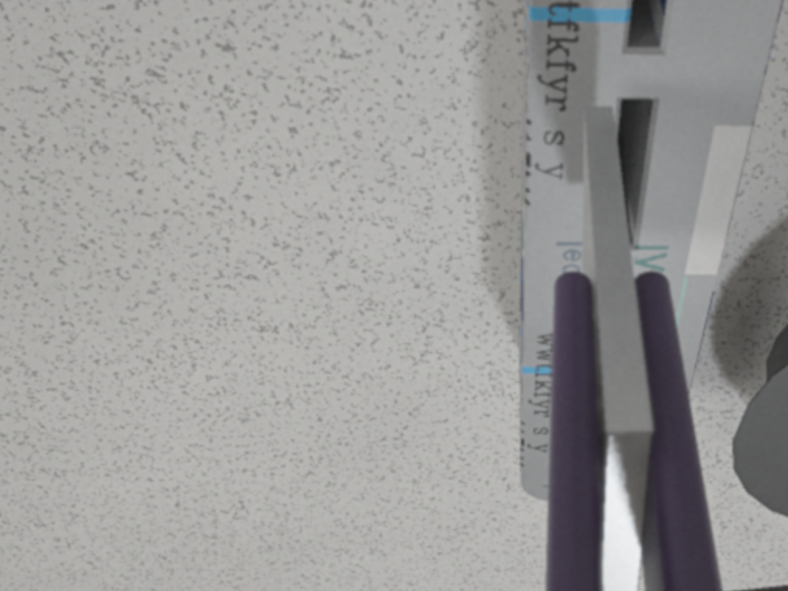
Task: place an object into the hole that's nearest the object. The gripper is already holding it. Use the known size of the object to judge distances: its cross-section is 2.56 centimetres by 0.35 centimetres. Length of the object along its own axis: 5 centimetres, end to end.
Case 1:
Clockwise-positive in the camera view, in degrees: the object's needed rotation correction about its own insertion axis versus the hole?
3°

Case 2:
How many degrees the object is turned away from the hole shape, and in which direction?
3° counterclockwise

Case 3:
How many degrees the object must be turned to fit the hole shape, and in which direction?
3° clockwise

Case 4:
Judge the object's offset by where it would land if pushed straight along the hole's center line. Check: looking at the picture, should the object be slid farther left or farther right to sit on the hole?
Farther right

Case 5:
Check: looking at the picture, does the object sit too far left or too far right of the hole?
Too far left

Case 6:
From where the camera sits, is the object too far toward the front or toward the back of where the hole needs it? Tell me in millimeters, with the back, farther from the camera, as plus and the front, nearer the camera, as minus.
-5 mm

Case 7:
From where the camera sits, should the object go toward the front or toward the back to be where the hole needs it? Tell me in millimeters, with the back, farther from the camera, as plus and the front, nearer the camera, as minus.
+5 mm

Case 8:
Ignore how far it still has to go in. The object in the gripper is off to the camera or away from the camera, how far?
To the camera, 5 mm.

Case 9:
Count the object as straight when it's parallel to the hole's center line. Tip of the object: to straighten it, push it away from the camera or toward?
Toward
